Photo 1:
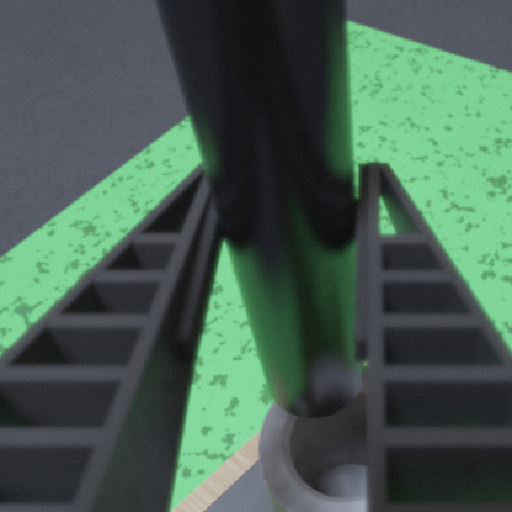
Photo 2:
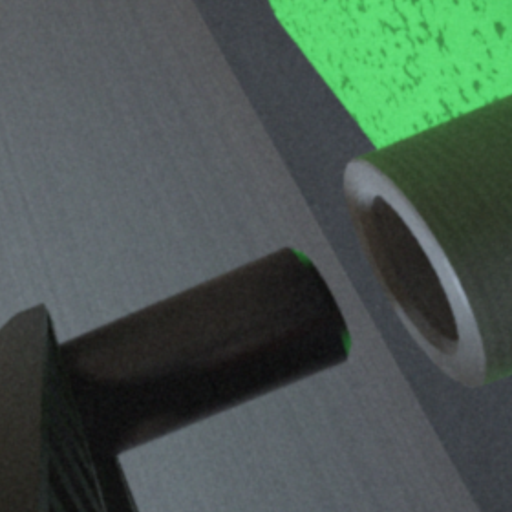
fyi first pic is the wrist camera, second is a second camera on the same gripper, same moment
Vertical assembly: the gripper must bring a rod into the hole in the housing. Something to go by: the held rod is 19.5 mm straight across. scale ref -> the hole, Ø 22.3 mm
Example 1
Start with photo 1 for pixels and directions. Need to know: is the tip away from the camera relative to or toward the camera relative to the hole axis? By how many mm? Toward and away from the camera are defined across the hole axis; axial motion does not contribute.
away, 8.8 mm
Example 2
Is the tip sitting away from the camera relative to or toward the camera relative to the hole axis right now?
away
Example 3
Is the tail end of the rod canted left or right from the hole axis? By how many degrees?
left, 1°
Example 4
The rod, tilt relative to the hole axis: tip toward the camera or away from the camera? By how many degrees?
away, 1°
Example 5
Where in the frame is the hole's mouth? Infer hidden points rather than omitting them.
(344, 437)
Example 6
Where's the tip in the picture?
(316, 375)
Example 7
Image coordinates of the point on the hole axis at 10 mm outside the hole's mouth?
(342, 414)
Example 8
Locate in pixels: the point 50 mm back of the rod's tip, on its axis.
(286, 198)
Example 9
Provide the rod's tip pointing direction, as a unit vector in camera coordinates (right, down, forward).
[0.02, 0.67, 0.74]
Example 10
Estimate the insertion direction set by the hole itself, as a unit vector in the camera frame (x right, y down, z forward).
[0.01, 0.69, 0.72]
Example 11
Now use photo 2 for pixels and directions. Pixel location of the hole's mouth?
(403, 269)
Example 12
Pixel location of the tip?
(324, 298)
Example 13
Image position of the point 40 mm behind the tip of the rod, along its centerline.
(94, 394)
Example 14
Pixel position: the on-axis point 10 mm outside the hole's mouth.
(337, 295)
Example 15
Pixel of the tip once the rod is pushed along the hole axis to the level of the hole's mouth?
(386, 274)
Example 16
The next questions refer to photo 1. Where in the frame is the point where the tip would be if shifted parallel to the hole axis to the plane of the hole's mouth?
(319, 400)
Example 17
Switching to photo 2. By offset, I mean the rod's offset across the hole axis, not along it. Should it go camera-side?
Yes.
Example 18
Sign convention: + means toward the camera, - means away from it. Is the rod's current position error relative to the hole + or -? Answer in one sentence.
The error is -.
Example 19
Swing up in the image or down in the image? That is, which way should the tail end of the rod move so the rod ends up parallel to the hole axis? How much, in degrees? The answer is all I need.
up, 1°
